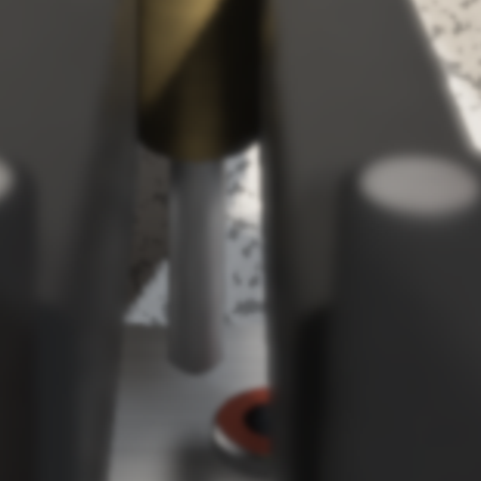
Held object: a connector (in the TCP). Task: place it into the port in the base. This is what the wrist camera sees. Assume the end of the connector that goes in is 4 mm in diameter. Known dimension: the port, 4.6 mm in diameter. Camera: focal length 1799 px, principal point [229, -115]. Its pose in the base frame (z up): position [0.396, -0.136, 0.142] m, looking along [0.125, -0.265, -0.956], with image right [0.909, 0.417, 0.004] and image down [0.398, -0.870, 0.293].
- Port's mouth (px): [275, 419]
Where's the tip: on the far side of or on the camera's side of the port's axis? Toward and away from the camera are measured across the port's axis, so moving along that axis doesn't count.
Far side
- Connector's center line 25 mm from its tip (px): [199, 39]
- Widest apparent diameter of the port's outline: 66 px
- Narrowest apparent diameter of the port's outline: 38 px
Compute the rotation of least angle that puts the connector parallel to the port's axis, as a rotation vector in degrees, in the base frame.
[-1, 0, 0]
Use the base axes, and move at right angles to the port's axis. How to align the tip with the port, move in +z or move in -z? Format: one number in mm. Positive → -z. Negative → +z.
-4.1
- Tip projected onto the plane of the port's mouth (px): [195, 386]
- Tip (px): [195, 363]
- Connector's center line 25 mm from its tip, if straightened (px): [196, 37]
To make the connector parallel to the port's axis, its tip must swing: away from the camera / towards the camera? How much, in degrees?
Towards, 1°
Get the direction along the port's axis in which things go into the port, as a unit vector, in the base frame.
[0.41, -0.91, 0.00]
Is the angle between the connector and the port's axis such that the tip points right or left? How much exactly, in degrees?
0°
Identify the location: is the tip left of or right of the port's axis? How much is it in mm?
Left, 5.7 mm
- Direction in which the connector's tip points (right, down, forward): [-0.02, 0.95, 0.31]
